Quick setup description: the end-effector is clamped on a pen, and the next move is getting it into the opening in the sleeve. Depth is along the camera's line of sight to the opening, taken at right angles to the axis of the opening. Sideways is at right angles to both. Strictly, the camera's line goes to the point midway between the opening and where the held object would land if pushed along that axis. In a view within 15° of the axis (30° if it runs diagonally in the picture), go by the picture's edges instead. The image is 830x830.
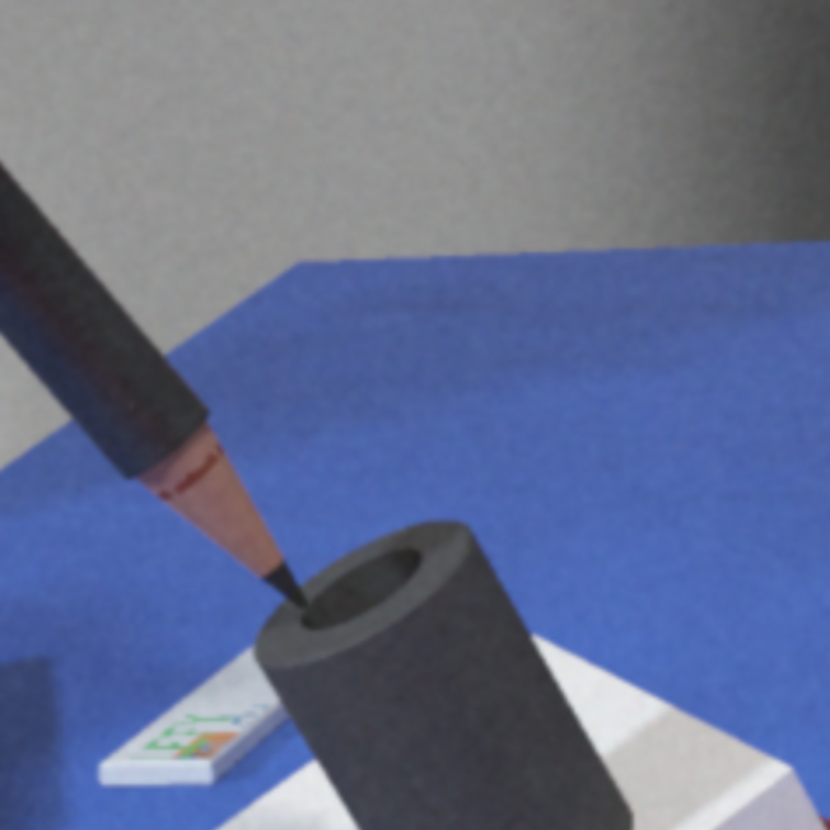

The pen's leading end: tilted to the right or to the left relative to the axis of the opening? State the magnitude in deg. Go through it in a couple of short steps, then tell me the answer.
Leading end at [304, 606]
30 mm back along its center line: [119, 388]
If it were straight, that would be at [161, 365]
The difference has a component of 48.0 px to the left
At about 10.33 px/mm, that's 48.0 / 10.33 = 4.6 mm
Its rear end leans asin(4.6 / 30) = 9° that way, so its leading end points to the right
So: 9° right
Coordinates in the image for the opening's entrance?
[361, 588]
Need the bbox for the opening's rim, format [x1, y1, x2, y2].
[300, 548, 422, 630]
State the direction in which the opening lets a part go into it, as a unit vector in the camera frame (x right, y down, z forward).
[0.41, 0.86, 0.29]
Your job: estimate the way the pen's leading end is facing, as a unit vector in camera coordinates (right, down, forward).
[0.56, 0.78, 0.27]
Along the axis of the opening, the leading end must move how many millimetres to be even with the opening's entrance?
1.8 mm
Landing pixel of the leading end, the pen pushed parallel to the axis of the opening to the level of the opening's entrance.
[313, 620]
